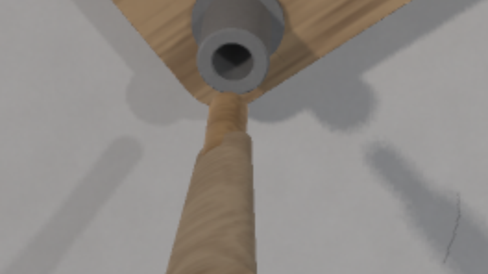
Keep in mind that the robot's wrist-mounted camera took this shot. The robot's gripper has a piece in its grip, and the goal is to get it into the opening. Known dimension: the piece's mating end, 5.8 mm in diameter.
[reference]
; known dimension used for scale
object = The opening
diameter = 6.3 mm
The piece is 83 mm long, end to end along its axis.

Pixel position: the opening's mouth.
(232, 63)

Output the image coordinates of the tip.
(229, 108)

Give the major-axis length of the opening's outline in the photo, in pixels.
41 px

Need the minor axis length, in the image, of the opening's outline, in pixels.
37 px

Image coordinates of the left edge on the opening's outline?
(212, 60)

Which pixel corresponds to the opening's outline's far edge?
(230, 81)

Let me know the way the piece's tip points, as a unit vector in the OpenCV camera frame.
[0.01, -0.62, 0.78]

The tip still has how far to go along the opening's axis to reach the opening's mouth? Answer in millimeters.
9.4 mm

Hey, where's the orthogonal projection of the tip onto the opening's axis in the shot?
(229, 91)

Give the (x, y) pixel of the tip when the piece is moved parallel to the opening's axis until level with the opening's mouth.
(232, 79)

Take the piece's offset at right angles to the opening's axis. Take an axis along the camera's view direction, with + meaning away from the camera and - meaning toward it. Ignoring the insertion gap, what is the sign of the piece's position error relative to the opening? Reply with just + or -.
+
